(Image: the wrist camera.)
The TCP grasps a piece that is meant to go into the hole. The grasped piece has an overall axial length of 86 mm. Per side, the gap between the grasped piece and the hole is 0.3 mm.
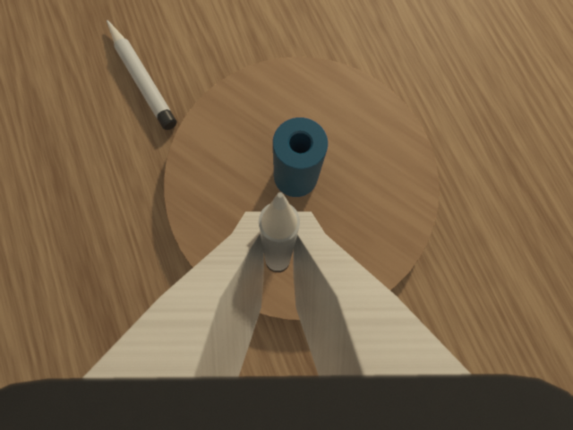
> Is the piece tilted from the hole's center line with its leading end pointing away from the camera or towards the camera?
Towards

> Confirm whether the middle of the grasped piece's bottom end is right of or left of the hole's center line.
Left

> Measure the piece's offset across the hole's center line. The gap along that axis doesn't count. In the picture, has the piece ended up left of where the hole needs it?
Yes

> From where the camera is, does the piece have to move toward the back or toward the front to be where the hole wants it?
back

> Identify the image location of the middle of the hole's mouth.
[300, 142]

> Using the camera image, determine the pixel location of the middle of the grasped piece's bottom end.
[277, 261]

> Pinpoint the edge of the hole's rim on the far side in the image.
[301, 132]

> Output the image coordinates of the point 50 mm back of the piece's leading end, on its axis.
[278, 235]

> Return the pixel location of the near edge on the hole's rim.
[299, 152]

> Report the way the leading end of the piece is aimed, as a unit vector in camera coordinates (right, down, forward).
[-0.03, 0.25, 0.97]

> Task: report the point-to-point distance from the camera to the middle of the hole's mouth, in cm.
17.9 cm

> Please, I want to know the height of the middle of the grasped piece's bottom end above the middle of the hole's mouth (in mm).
11.2 mm

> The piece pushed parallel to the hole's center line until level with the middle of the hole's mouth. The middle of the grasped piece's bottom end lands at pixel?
[277, 263]

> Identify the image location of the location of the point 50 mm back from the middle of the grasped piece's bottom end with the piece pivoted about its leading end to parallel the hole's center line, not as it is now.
[277, 240]

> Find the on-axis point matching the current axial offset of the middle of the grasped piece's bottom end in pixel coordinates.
[301, 131]
